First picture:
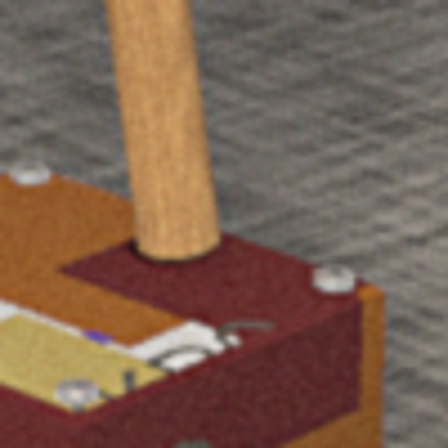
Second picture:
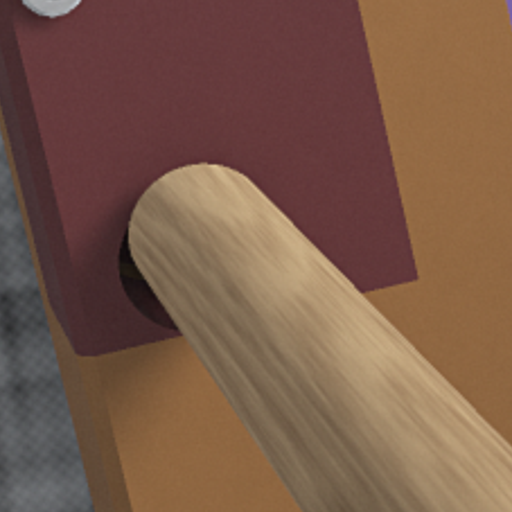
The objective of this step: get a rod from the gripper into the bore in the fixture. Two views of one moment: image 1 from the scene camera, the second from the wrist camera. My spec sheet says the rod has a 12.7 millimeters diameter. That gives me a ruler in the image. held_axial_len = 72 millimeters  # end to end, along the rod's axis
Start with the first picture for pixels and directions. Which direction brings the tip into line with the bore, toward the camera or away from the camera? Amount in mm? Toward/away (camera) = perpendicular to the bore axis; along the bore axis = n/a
Away, 3 mm
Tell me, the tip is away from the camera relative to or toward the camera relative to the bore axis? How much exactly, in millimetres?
Toward, 3 mm
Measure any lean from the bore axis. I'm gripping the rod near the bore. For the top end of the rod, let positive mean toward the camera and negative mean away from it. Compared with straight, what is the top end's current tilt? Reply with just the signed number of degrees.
-5
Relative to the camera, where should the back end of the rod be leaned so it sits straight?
Toward the camera
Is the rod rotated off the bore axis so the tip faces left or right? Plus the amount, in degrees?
Right, 8°
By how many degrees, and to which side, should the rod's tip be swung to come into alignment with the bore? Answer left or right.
8 degrees, left
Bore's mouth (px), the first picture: [168, 247]
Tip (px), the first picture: [180, 248]
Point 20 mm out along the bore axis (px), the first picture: [168, 127]
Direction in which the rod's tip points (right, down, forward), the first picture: [0.15, 0.96, 0.25]
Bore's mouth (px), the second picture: [192, 261]
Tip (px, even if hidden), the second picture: [195, 226]
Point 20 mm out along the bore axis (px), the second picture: [249, 320]
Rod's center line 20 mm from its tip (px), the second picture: [268, 315]
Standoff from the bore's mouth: 1 mm
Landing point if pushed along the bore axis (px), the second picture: [193, 224]
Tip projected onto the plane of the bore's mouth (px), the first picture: [180, 254]
